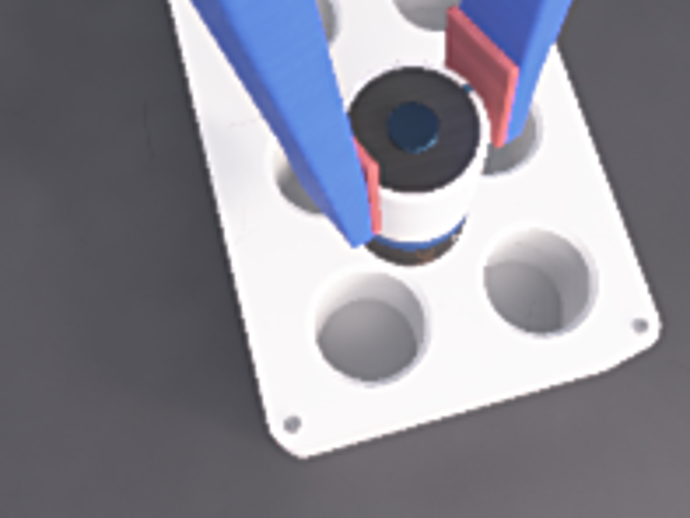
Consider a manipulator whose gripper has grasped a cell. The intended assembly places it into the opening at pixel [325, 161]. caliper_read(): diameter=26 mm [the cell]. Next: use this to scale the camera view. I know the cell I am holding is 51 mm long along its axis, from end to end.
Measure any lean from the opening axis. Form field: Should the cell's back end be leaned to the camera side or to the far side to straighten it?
The back end should be leaned 3° to the far side.
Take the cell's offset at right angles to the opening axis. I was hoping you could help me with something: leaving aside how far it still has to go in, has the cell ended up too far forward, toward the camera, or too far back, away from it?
forward
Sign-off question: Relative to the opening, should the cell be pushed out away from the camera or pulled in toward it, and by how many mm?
Out away from the camera, 24.4 mm
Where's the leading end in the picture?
(408, 211)
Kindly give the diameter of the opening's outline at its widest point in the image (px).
107 px
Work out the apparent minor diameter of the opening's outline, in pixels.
98 px
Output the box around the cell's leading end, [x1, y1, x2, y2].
[351, 158, 465, 267]
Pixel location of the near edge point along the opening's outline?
(321, 212)
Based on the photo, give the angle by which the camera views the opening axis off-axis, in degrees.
23°
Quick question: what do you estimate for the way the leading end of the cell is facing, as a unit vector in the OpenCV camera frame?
[-0.02, 0.27, 0.96]
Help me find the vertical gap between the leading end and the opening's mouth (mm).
32.1 mm
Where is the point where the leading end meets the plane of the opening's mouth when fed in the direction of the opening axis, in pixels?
(400, 252)
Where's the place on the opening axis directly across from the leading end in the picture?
(321, 108)
